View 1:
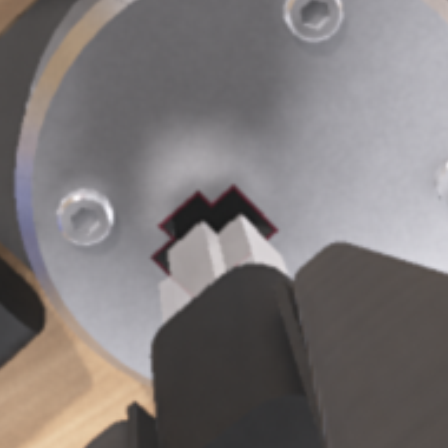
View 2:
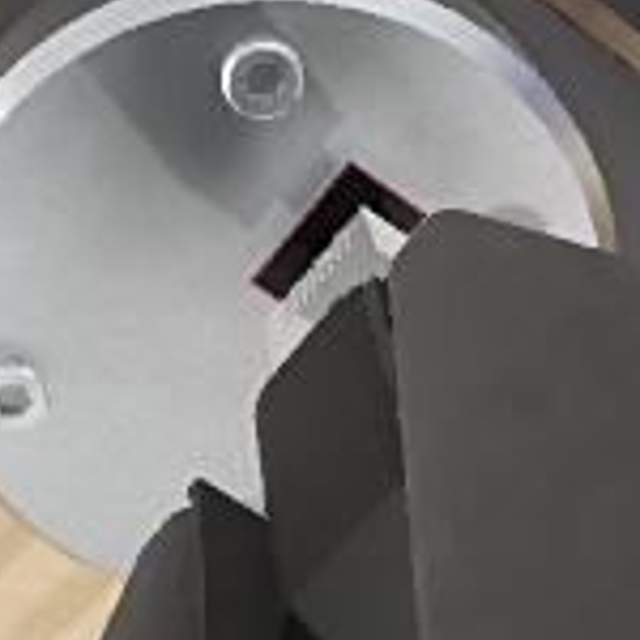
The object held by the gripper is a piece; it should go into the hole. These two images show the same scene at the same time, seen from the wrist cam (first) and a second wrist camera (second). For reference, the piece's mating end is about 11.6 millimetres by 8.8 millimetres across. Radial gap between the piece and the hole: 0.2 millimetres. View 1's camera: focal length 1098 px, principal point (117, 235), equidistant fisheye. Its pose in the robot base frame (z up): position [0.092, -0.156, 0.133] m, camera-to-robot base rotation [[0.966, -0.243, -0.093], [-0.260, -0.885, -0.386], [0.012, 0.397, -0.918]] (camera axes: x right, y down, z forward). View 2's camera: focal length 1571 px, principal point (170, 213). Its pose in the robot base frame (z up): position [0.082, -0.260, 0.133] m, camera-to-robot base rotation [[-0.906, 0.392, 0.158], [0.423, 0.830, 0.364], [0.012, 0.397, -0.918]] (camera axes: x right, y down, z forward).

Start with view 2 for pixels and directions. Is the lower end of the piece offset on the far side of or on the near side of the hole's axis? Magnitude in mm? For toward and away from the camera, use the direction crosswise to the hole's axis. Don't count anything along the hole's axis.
0.0 mm
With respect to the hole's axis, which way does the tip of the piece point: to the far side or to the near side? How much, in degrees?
0°
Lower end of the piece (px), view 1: (219, 269)
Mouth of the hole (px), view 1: (214, 243)
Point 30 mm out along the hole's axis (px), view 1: (245, 382)
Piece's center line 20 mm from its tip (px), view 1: (241, 364)
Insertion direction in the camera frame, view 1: [-0.01, -0.40, 0.92]
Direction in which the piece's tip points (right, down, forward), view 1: [-0.02, -0.40, 0.92]
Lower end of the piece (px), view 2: (347, 286)
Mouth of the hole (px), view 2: (337, 248)
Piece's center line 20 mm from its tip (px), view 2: (383, 425)
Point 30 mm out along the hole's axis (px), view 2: (391, 453)
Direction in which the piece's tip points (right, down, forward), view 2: [-0.01, -0.39, 0.92]
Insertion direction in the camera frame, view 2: [-0.01, -0.40, 0.92]
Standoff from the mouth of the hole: 6.7 mm
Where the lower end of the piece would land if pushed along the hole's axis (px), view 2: (338, 248)
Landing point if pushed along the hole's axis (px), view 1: (214, 243)
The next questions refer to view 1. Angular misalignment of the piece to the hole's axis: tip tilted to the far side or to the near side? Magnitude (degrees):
0°
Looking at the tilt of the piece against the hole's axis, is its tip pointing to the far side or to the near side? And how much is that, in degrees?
0°
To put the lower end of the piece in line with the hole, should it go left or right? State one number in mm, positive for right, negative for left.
0.0
